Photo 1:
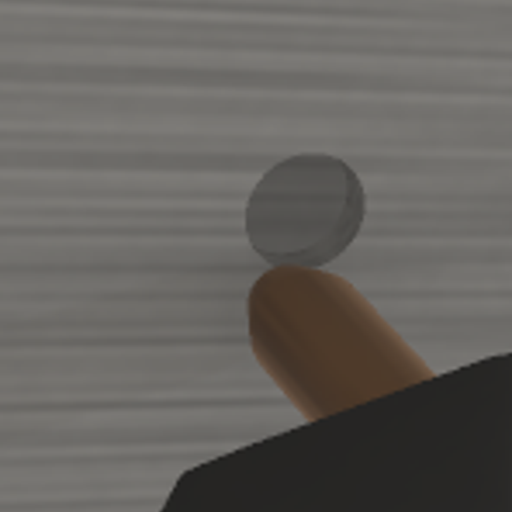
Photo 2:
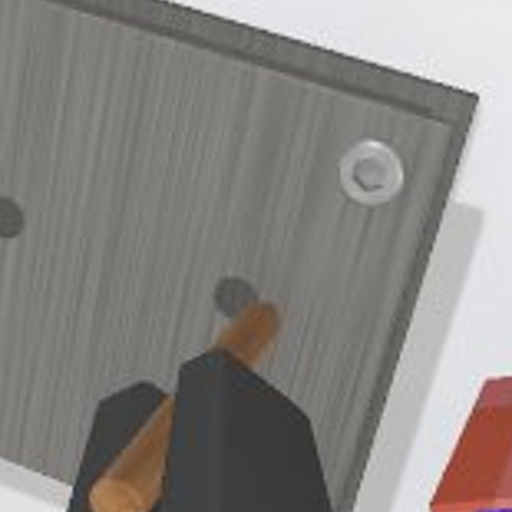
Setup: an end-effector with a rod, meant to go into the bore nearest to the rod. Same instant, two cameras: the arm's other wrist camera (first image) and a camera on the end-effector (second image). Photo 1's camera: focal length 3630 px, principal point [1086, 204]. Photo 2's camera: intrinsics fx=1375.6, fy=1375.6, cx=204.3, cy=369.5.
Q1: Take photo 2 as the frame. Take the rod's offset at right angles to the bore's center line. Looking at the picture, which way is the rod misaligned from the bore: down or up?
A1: Down
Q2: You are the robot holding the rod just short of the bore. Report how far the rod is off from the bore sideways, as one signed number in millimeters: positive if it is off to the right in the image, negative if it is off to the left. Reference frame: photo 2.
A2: +3 mm
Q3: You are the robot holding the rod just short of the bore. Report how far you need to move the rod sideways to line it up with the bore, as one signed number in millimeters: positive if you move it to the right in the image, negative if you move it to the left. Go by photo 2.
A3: -3 mm
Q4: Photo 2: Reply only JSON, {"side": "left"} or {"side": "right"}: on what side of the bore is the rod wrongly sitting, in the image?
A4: {"side": "right"}
